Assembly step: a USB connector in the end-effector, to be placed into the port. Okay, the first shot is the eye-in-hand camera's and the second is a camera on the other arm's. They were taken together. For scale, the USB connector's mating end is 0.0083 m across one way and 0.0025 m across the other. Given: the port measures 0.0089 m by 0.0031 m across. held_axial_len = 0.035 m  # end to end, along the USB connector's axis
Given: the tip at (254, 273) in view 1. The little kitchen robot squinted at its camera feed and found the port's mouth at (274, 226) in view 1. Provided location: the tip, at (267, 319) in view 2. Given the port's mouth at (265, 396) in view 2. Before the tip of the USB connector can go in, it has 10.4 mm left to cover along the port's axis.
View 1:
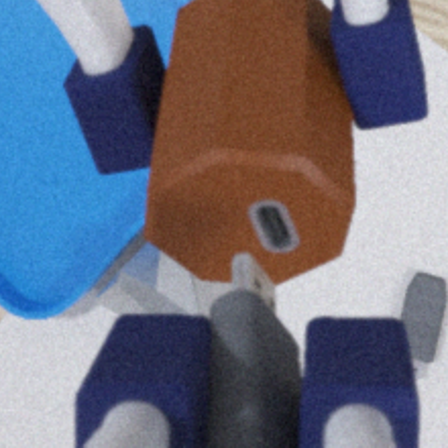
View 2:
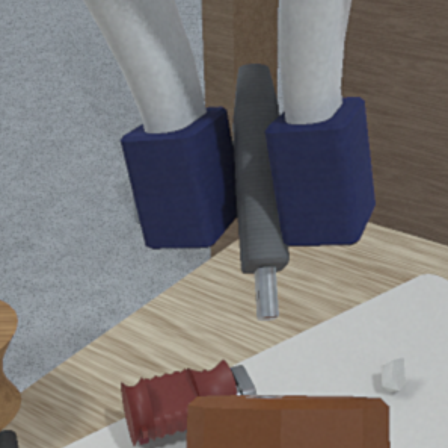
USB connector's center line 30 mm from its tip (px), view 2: (254, 110)
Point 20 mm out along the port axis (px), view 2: (269, 257)
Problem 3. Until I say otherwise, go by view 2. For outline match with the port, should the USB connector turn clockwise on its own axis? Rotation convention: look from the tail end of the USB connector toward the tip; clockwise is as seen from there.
Yes
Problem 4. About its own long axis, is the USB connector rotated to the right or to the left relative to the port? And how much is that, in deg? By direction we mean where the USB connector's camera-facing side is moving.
Right, 11°
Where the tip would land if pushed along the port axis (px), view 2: (265, 397)
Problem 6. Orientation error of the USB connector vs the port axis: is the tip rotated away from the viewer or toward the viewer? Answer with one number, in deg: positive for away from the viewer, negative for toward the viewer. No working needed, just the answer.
2
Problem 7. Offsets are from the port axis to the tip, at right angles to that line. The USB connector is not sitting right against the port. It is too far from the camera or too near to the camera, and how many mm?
Too near to the camera, by 5.5 mm.
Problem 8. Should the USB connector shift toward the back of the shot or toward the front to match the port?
Toward the back
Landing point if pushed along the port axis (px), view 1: (258, 200)
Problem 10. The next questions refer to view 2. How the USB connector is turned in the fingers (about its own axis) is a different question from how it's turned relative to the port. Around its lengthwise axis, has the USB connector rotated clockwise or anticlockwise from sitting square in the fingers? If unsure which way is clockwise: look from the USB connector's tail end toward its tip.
Anticlockwise
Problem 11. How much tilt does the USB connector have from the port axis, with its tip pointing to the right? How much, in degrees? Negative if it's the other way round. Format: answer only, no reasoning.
5
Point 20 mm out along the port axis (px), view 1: (268, 376)
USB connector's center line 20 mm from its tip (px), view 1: (258, 440)
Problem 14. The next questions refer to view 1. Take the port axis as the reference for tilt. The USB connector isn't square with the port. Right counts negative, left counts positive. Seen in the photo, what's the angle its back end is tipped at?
-4°
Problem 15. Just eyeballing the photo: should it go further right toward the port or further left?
It should go further right.
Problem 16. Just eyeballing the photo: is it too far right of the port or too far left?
It's too far left.
